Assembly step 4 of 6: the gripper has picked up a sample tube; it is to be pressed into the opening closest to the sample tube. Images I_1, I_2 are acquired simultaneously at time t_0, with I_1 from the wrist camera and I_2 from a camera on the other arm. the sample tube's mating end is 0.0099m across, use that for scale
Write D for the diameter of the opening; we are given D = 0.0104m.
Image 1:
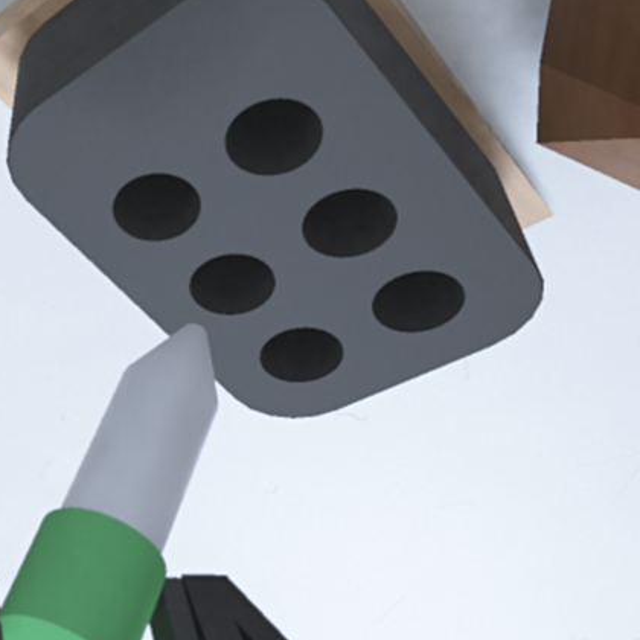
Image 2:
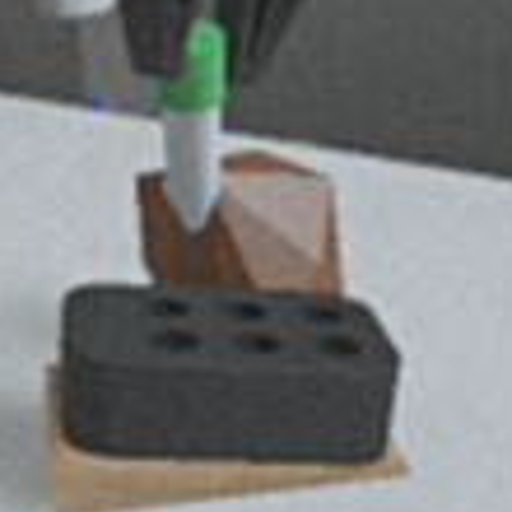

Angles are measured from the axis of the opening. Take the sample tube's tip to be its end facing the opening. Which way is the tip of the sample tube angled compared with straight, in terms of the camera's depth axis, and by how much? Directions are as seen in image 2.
Away from the camera, 18°
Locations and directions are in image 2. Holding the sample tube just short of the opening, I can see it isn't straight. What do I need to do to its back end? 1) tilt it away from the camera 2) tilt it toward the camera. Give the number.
1
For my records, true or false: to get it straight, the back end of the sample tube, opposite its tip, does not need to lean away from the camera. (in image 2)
False
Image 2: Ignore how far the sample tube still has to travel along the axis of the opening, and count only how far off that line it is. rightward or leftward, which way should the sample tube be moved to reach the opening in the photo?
leftward
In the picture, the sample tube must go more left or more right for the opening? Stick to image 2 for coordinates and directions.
More left
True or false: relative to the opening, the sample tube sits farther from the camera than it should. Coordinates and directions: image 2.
True
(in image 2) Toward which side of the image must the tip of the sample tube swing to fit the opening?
Left
